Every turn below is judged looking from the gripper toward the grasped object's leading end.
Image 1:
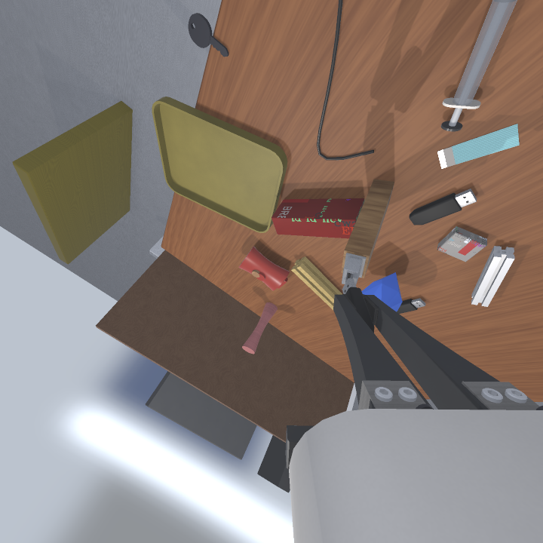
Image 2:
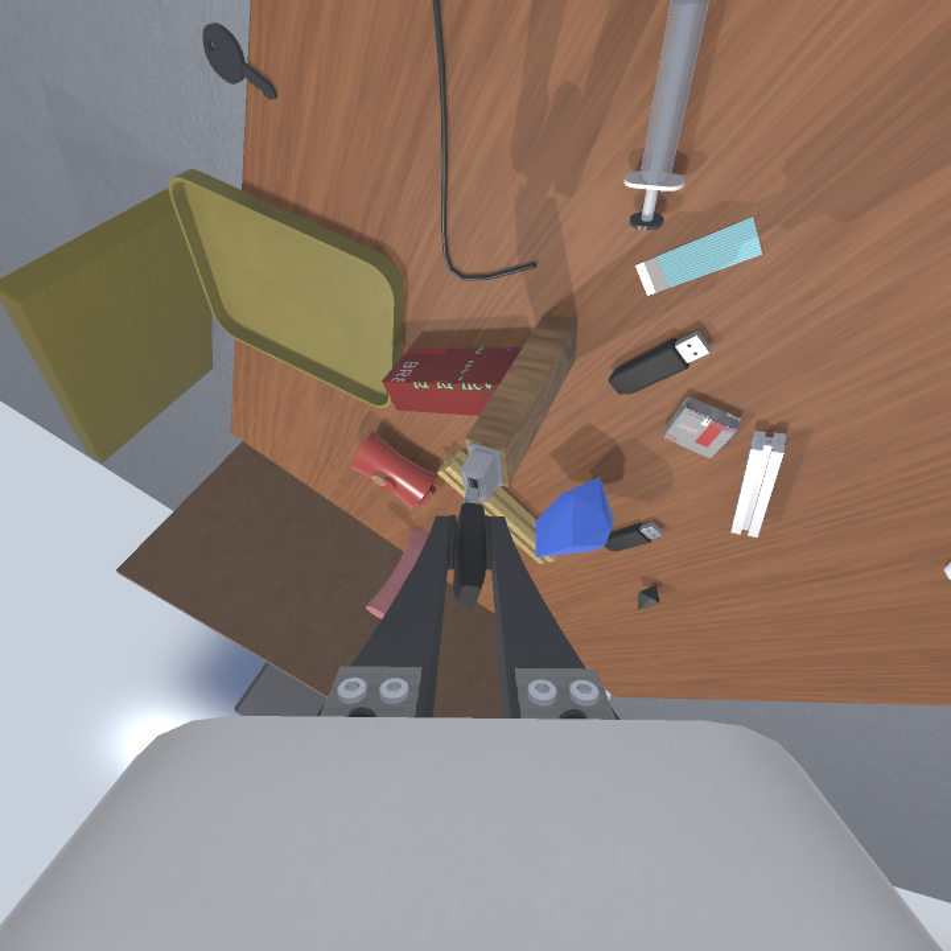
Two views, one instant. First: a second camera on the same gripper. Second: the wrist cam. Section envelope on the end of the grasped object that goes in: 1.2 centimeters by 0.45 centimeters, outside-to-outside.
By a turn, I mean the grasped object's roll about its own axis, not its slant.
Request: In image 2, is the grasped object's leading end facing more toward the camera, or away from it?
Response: away
